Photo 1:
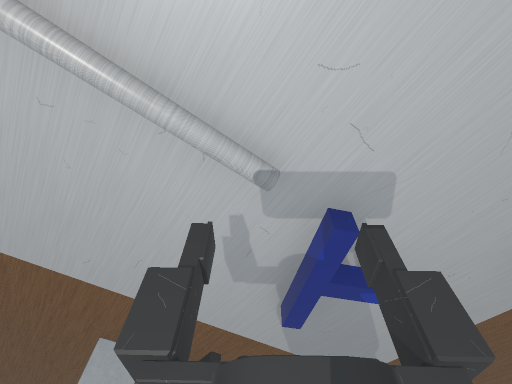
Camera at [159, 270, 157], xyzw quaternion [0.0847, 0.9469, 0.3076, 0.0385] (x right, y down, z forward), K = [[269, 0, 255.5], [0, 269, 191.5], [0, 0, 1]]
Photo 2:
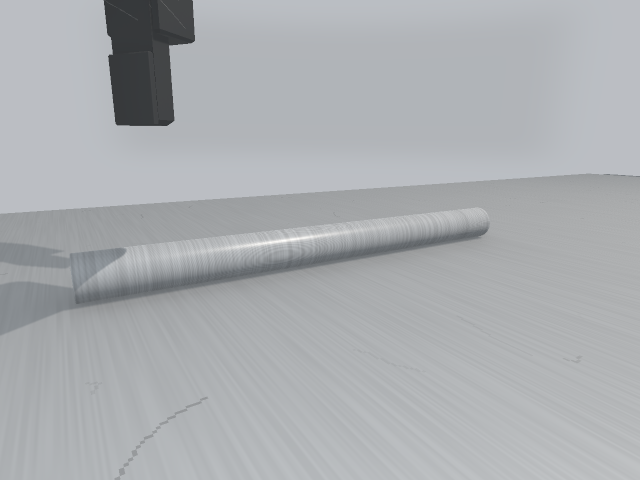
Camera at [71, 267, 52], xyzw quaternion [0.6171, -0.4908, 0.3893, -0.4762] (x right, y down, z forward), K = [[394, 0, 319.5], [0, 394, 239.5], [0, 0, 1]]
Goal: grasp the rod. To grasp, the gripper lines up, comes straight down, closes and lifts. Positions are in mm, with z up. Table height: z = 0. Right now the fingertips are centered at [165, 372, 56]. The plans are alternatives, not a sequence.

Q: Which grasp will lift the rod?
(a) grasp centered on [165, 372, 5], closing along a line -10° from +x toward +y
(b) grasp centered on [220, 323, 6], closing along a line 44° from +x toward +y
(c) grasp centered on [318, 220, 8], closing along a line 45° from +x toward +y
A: (b)

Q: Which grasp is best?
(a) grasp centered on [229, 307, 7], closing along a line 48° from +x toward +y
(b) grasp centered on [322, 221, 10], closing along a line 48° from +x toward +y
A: (a)

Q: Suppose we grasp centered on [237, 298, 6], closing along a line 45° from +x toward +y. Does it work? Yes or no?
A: Yes

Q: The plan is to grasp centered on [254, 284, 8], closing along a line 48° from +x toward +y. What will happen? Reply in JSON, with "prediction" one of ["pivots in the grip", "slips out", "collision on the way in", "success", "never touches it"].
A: {"prediction": "success"}

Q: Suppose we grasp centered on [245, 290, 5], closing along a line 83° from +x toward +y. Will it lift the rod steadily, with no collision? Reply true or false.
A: true
